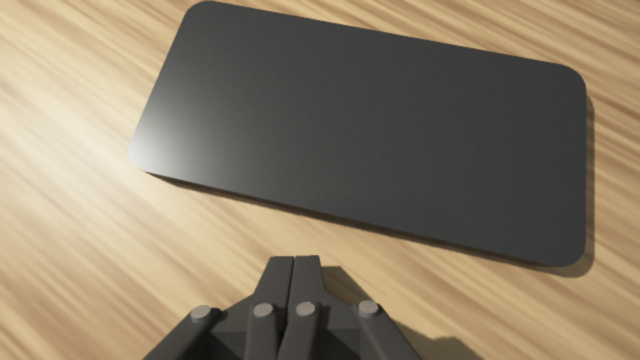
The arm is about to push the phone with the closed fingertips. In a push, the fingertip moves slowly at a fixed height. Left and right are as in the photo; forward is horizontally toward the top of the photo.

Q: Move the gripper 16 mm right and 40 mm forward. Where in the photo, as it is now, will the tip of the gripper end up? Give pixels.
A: (339, 158)

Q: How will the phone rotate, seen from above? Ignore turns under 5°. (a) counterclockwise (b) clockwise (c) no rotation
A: c
